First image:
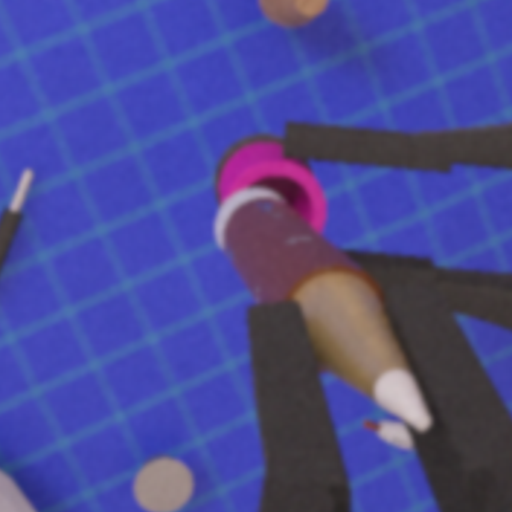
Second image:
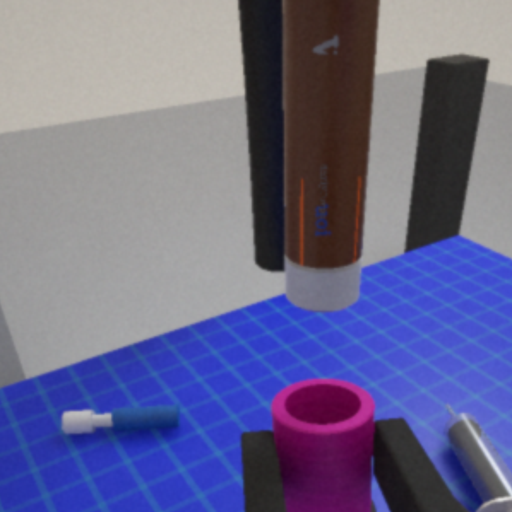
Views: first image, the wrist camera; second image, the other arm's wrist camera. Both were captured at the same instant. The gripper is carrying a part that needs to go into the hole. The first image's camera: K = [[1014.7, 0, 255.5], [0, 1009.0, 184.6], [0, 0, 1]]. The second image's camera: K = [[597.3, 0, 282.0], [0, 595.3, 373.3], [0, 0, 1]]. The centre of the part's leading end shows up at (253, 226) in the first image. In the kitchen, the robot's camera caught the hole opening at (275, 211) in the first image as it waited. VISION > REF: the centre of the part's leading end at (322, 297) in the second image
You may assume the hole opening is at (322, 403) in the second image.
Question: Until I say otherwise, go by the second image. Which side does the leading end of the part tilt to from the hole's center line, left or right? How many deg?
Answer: Left, 2.2°
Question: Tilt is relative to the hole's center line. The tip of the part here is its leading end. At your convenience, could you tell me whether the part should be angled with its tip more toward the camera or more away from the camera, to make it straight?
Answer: Toward
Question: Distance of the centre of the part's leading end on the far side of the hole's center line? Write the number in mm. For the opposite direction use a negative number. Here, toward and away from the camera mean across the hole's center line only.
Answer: 7.0
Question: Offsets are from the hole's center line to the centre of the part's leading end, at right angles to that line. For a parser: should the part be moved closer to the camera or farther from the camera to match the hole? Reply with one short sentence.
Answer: It should be moved closer to the camera.
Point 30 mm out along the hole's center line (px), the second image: (320, 280)
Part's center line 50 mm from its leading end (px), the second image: (329, 42)
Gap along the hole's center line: 23.5 mm
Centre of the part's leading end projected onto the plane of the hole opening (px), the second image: (323, 387)
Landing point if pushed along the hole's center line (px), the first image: (246, 204)
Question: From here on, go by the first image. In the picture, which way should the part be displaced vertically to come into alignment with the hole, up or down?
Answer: Down
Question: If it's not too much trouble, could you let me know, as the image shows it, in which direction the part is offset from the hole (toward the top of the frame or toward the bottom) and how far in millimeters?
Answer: Toward the top of the frame, 1.9 mm
